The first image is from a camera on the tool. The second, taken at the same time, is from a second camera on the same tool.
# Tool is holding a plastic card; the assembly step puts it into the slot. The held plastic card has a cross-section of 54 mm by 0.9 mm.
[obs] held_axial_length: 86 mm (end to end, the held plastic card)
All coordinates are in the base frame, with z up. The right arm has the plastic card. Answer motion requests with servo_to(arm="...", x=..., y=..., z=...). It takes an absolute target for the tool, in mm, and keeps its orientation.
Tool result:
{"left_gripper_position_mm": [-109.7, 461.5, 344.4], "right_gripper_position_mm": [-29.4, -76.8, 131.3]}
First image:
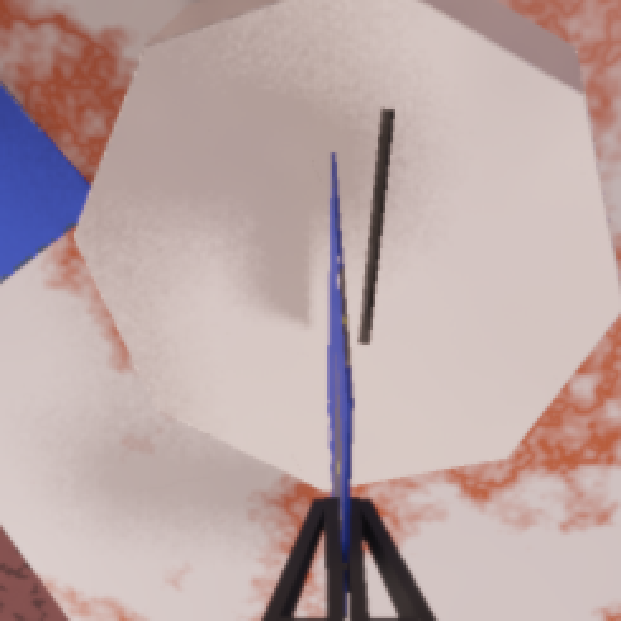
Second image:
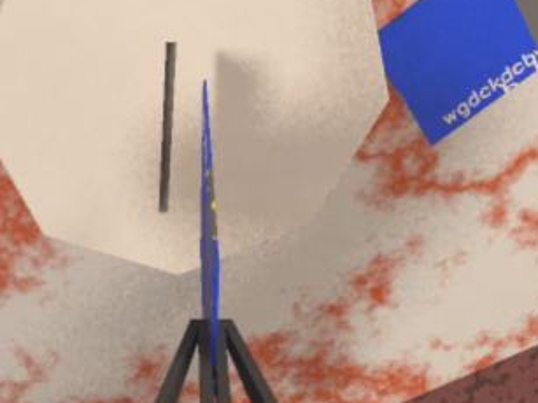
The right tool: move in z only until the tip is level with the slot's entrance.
servo_to(arm="right", x=-29.4, y=-76.8, z=106.4)
